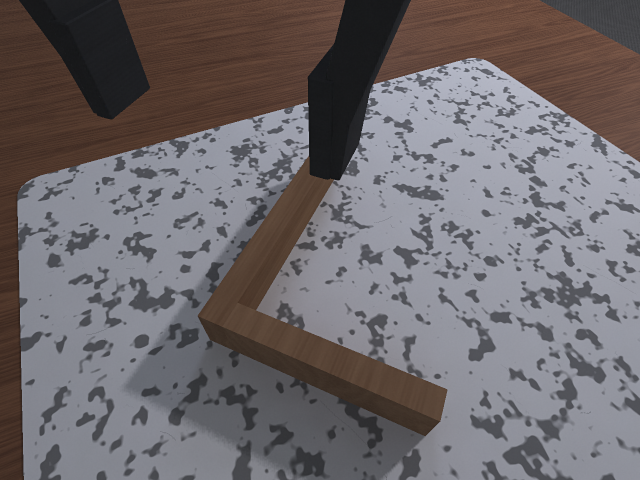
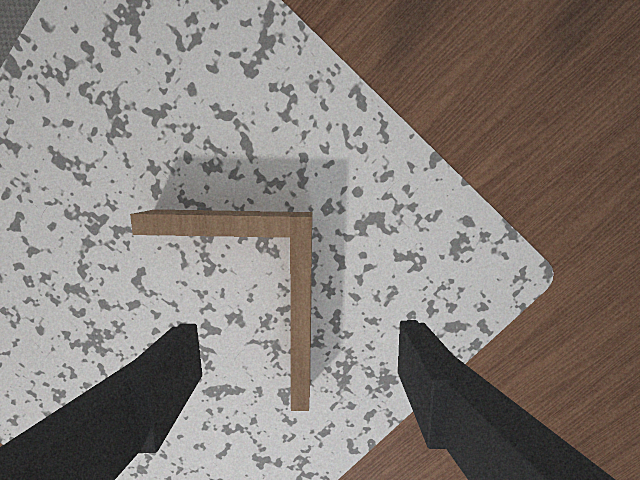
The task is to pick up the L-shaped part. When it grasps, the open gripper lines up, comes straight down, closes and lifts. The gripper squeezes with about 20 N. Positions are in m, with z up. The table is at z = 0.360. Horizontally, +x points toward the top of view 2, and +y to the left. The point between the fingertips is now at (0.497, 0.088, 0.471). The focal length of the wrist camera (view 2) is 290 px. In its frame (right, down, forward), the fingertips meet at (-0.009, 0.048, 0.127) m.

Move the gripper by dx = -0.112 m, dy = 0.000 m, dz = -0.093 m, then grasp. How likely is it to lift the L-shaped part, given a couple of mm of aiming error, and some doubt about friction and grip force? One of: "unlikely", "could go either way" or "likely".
likely

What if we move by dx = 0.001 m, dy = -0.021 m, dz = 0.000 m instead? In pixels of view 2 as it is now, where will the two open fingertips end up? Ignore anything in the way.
(247, 348) and (445, 346)

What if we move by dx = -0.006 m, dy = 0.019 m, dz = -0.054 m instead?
(205, 309) and (344, 306)

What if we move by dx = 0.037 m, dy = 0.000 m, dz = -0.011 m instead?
(203, 261) and (396, 258)

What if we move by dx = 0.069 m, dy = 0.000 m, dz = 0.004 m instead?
(180, 192) and (411, 188)
